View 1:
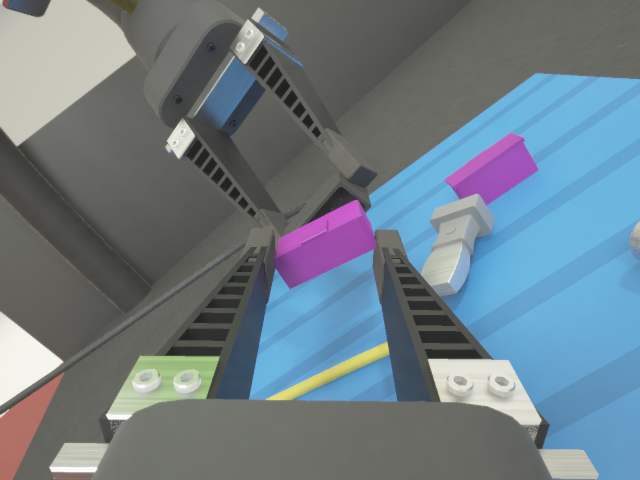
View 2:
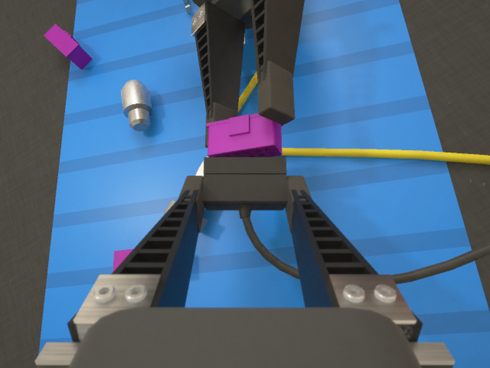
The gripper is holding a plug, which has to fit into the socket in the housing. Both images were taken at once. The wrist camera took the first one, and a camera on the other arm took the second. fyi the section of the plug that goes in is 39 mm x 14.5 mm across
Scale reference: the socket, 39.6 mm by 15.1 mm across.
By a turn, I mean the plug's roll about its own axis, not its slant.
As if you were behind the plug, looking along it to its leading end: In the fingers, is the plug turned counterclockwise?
Yes
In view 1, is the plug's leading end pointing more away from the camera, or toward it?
Away
